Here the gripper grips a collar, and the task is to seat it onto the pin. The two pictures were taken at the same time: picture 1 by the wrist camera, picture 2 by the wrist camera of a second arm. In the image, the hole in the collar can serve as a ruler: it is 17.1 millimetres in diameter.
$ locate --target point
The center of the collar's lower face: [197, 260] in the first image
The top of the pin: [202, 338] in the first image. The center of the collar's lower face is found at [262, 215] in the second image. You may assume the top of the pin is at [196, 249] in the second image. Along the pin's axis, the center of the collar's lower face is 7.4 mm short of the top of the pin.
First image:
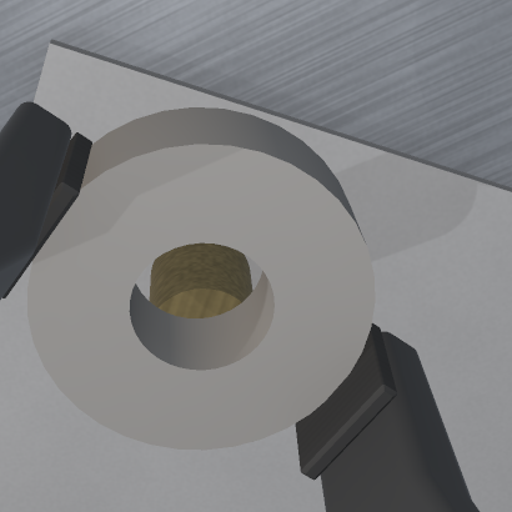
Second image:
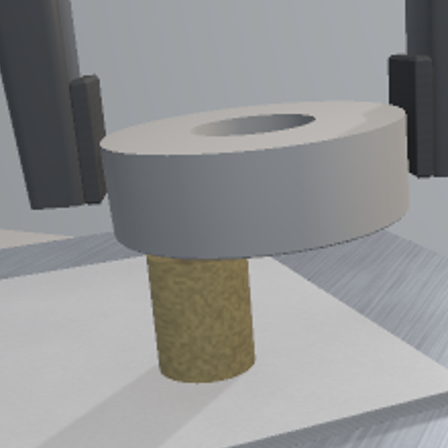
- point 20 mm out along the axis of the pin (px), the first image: [205, 417]
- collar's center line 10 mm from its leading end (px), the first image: [201, 297]
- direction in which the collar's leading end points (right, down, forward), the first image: [-0.04, -0.48, 0.88]
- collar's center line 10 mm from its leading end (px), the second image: [254, 144]
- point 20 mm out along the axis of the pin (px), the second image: [183, 118]
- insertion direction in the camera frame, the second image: [0.06, 0.94, 0.35]
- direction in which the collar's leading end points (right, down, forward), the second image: [0.09, 0.93, 0.35]
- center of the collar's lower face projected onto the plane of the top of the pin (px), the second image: [265, 266]
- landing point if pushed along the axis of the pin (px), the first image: [196, 236]
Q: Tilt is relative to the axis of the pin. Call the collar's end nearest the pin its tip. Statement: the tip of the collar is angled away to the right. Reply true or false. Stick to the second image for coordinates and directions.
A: true
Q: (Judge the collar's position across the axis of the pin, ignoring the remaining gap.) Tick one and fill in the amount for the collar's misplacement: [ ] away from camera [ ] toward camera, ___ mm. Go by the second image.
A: Toward camera, 12 mm
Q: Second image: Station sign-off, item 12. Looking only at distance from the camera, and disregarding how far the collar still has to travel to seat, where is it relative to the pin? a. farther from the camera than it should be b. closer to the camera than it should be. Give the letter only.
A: b
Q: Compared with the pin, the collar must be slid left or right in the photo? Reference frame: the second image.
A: Left
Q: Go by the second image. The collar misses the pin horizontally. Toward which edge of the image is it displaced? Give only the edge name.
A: right
